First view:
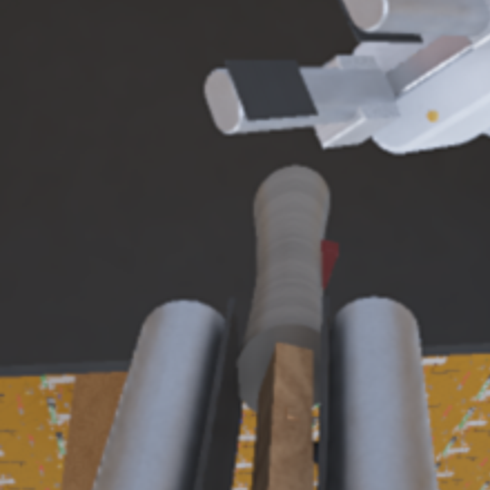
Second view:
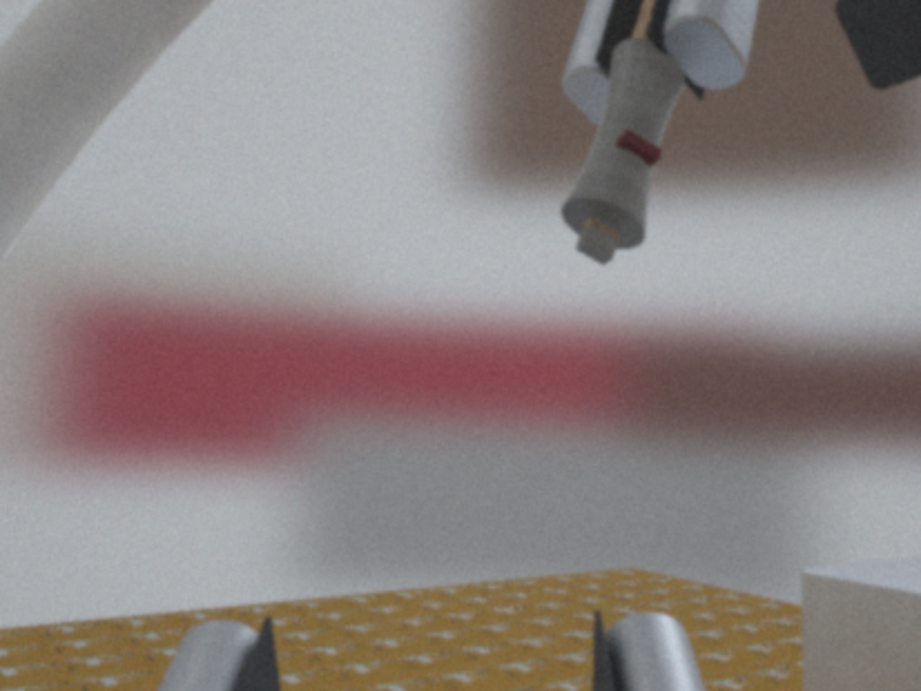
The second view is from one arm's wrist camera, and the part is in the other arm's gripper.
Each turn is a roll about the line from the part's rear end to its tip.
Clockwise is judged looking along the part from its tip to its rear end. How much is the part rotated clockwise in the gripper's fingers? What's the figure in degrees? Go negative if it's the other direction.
-18.8
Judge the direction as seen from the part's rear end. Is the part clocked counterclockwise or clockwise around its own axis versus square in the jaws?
Clockwise
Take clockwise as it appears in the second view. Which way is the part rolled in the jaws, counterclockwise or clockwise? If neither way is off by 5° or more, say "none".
Counterclockwise
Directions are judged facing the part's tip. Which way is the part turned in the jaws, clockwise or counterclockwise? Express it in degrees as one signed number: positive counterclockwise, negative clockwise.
18.8
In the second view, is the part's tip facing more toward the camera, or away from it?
Toward
